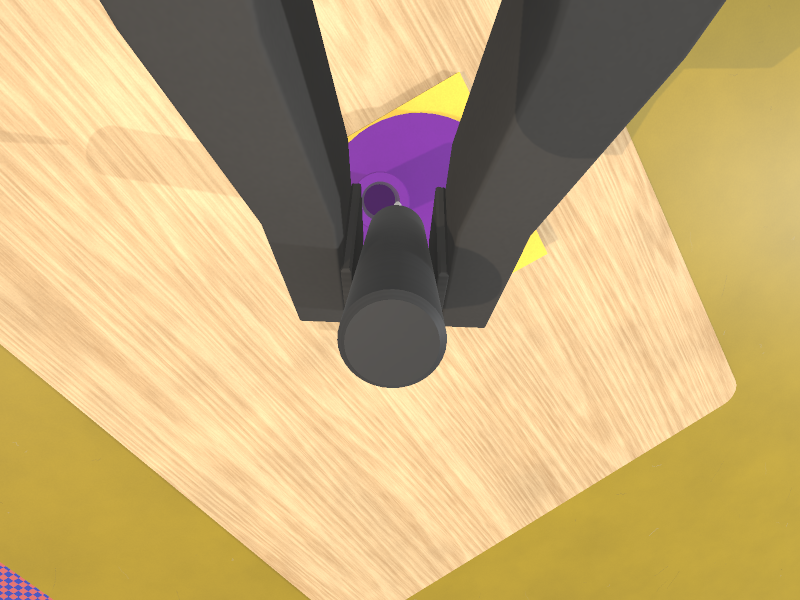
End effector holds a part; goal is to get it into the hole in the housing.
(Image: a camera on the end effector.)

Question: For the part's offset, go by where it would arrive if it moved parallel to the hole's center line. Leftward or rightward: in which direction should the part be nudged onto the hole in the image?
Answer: Leftward

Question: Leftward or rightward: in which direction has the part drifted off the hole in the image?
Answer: Rightward

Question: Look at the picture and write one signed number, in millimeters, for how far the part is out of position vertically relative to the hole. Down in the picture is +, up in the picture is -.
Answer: +0.9 mm

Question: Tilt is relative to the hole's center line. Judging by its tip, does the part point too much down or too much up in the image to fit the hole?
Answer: up

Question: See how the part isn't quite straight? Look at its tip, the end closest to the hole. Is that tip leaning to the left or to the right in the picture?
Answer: Right
